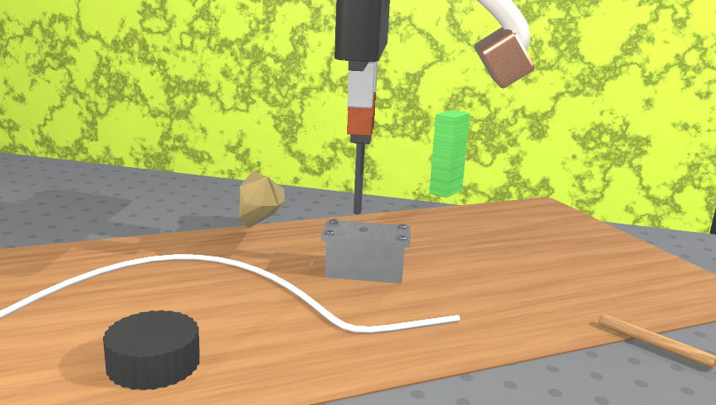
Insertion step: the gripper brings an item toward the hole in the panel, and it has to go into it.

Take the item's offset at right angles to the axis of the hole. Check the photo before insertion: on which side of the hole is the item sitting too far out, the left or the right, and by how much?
The left, 5 mm
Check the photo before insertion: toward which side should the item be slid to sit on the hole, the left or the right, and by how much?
The right, 5 mm
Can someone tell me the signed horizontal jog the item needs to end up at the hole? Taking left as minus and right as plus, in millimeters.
+5 mm
